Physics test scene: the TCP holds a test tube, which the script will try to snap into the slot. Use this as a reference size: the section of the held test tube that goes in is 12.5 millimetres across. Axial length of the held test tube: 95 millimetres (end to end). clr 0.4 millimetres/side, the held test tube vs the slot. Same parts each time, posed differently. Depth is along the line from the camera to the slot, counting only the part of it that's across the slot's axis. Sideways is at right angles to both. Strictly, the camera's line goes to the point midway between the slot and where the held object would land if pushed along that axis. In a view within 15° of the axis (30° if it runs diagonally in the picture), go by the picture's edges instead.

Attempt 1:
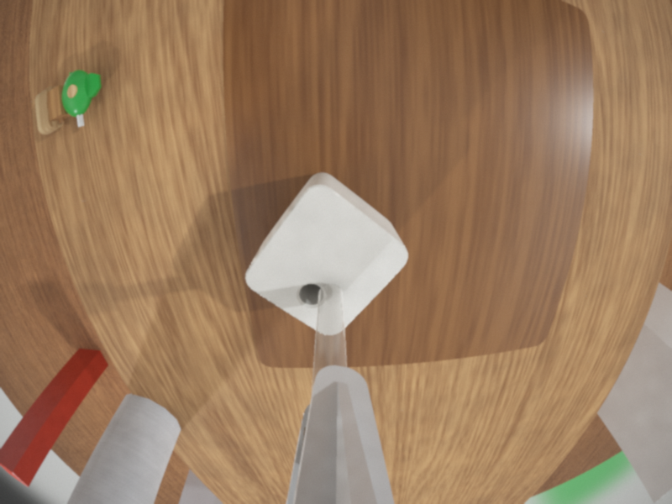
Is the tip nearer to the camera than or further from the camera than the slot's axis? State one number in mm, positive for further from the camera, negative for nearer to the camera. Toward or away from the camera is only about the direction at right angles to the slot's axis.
-4
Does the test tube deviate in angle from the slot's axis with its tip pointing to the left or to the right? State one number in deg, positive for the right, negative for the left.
0
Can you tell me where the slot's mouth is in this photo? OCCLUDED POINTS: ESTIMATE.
(311, 295)

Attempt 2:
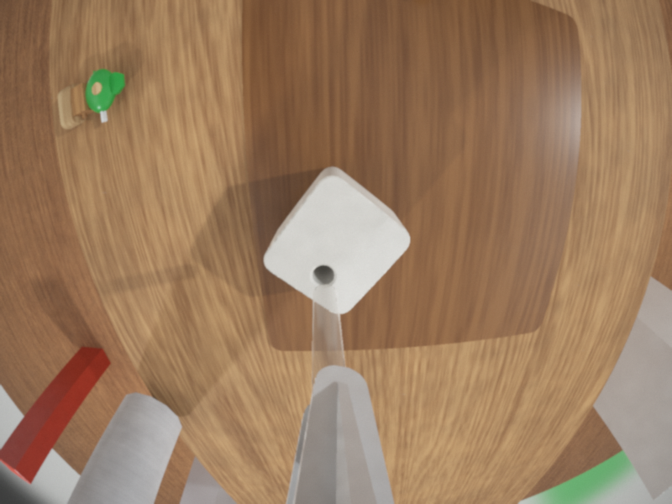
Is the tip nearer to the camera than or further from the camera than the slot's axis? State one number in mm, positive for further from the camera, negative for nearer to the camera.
-2
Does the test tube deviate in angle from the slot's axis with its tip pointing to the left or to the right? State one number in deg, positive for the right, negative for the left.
-3
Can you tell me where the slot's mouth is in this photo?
(323, 276)

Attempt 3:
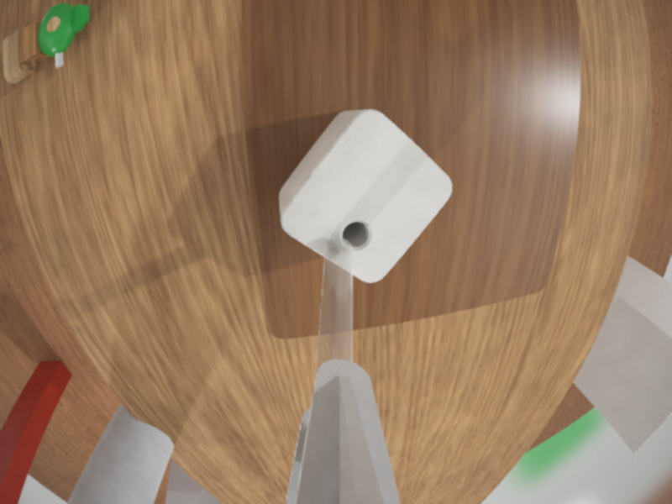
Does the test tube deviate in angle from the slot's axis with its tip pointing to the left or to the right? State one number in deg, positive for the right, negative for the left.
+19
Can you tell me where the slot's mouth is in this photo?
(356, 235)

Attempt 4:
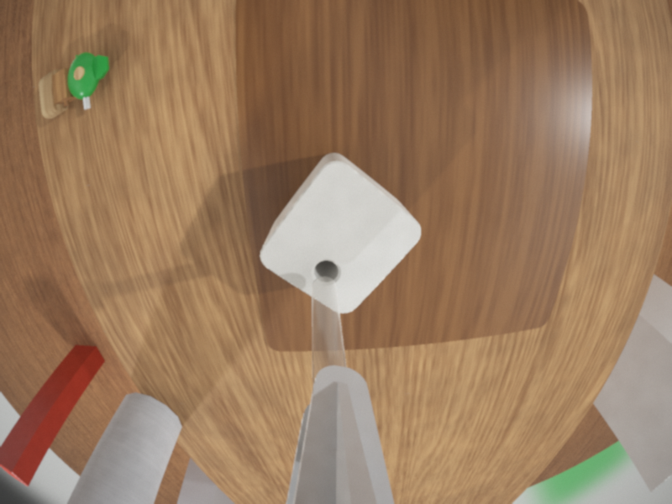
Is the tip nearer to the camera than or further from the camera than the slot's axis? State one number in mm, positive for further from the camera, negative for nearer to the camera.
+3
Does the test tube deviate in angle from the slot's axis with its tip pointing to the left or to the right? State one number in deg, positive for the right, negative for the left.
-2
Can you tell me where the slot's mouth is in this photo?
(326, 272)

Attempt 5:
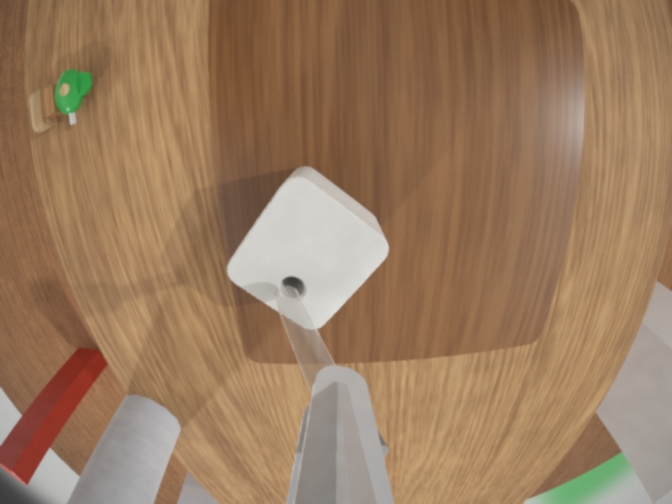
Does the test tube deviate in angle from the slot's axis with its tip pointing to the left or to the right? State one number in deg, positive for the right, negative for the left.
-20
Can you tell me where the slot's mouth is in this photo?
(291, 288)

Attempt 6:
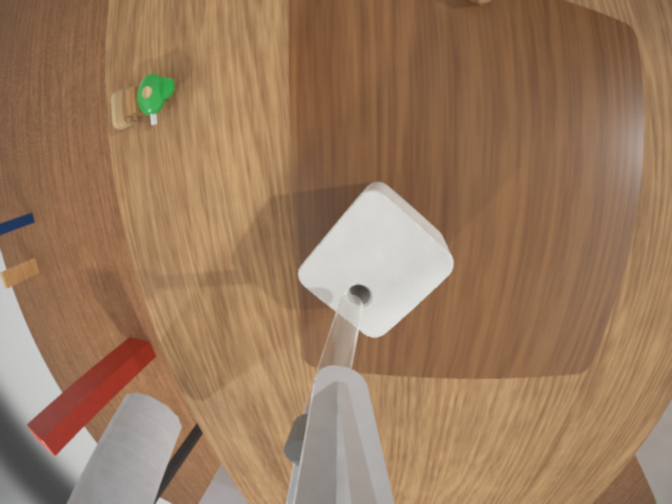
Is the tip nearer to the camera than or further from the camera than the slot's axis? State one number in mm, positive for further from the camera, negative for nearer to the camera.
0
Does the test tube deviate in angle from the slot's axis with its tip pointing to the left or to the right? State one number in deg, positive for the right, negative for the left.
-2
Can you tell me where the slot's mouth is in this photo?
(358, 296)

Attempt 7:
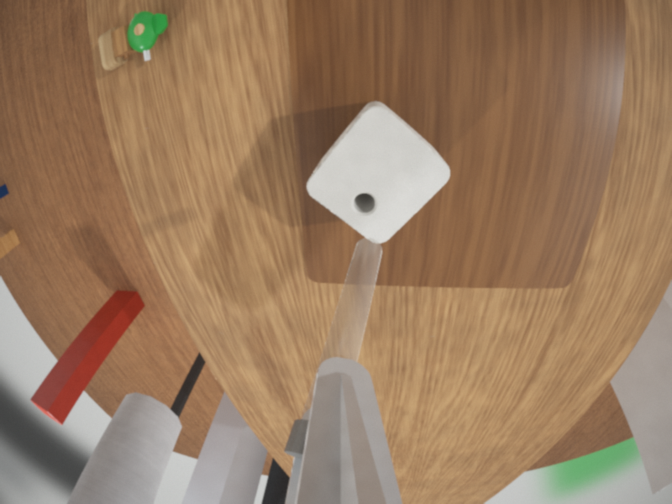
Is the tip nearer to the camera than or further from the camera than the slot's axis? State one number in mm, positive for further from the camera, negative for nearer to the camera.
+1
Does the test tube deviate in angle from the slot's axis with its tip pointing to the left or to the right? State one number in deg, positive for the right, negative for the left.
+8
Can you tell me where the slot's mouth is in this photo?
(364, 204)

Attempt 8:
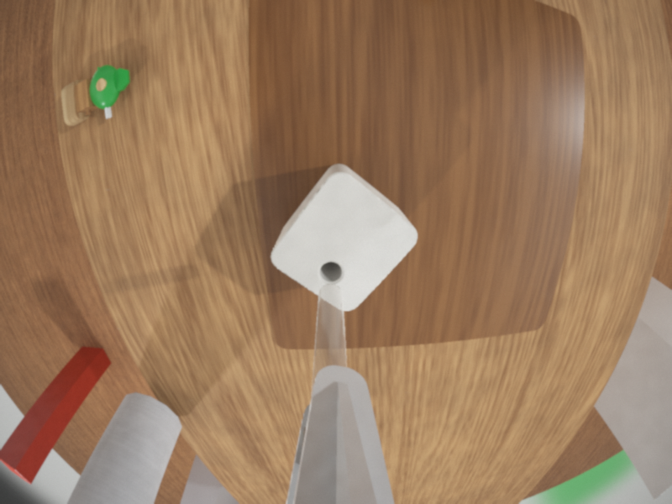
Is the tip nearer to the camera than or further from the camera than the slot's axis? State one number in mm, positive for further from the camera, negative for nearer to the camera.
0
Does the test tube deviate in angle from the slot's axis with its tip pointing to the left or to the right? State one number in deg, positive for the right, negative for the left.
0
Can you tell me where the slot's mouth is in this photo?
(330, 273)
